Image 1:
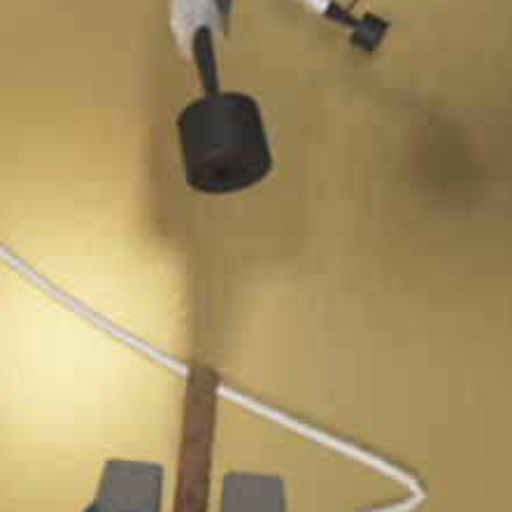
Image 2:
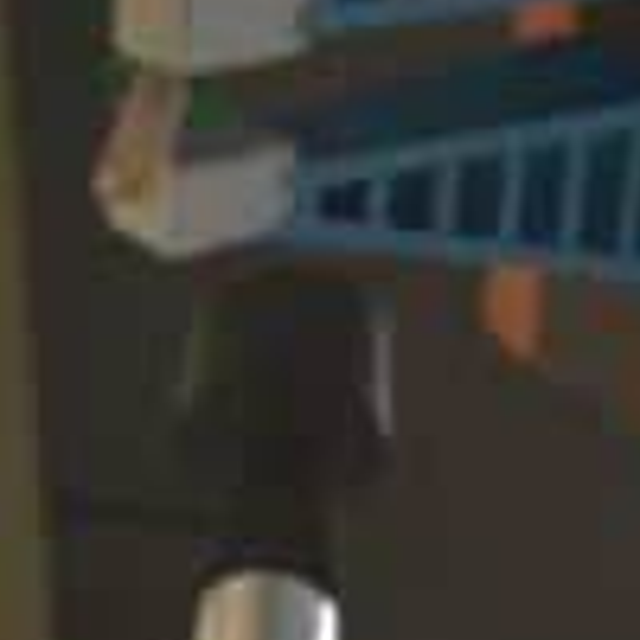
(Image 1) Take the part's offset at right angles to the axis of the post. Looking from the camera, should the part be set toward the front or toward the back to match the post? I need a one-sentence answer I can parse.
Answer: It should be set toward the back.

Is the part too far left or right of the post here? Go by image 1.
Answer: right

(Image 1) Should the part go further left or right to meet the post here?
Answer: left

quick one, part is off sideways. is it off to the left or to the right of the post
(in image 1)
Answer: to the right

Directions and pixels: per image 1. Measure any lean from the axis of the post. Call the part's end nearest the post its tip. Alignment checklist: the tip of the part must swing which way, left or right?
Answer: left
